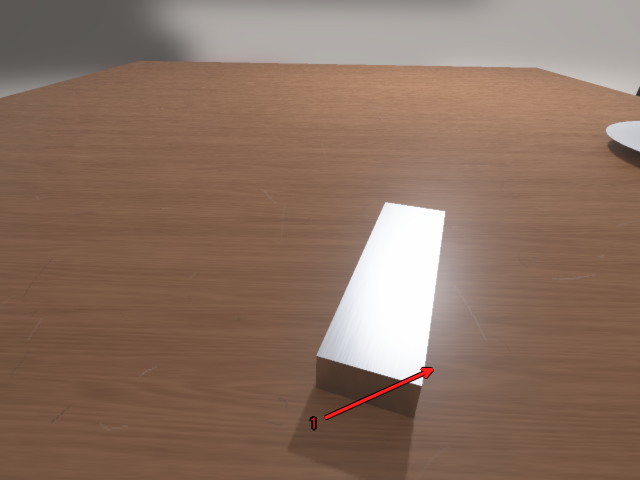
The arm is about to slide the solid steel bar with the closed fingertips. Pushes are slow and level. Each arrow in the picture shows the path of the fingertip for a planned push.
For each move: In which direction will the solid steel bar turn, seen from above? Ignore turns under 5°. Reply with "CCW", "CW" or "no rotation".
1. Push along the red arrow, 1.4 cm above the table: CCW
